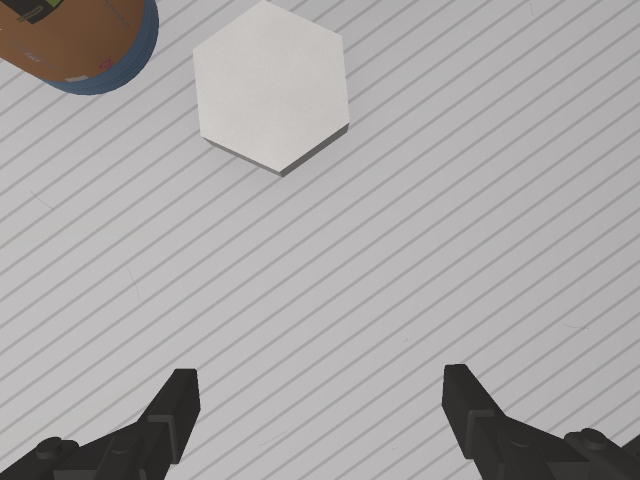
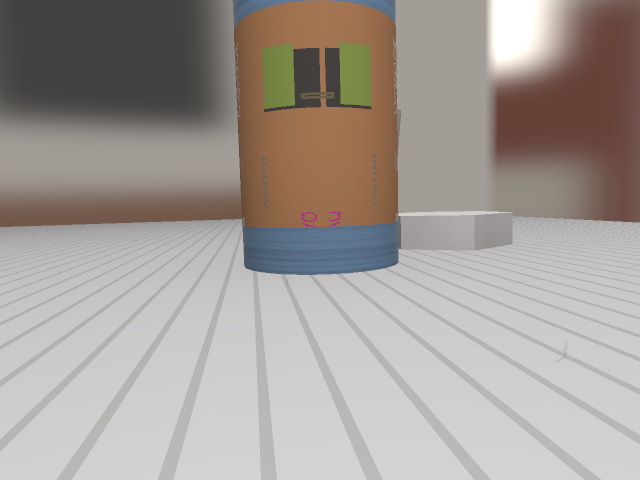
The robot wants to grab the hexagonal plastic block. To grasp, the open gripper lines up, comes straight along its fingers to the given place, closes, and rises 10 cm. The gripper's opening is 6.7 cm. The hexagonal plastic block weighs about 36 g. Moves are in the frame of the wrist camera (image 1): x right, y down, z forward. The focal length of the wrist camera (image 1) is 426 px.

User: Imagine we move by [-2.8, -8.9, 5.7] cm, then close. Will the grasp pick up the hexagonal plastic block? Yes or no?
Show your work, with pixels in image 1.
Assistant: Open fingertips: [169, 123] and [334, 121]
Their height above the table: -0.3 cm
Way in: a finger hits the hexagonal plastic block at [337, 130].
Answer: No

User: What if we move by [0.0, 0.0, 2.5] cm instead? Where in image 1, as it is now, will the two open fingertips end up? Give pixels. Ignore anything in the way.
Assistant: [220, 362] and [420, 359]

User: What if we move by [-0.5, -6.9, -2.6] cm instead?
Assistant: [143, 107] and [456, 103]
